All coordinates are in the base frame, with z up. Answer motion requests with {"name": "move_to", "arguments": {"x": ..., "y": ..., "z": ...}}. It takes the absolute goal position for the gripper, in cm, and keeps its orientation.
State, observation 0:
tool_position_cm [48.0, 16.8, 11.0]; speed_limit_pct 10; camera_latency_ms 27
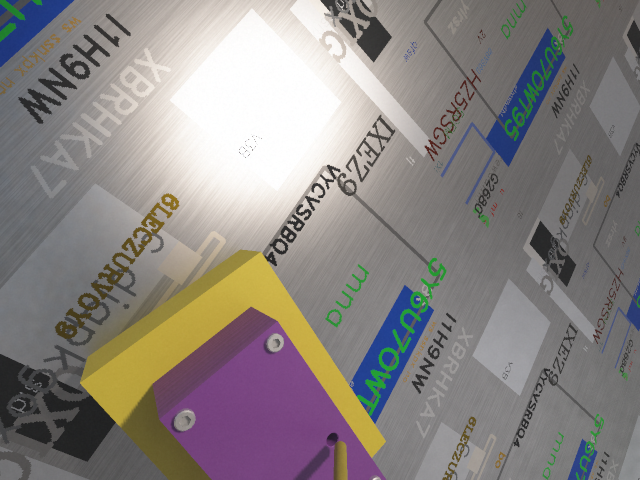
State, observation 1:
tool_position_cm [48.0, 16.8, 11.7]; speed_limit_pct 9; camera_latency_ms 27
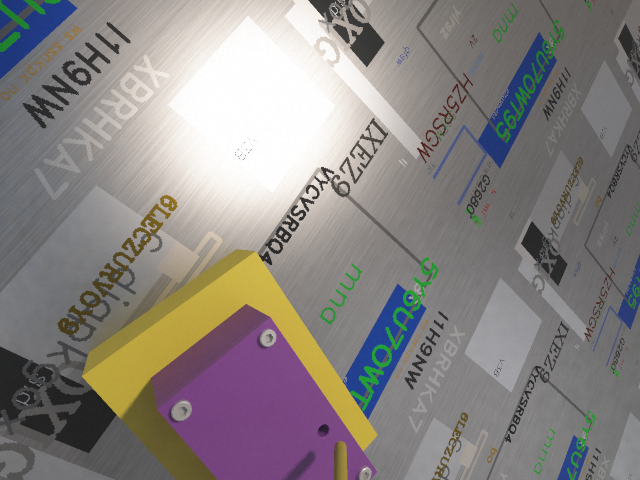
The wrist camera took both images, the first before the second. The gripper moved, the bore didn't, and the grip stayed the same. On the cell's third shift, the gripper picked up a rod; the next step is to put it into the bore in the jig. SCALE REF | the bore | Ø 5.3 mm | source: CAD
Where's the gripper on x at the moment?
48.0
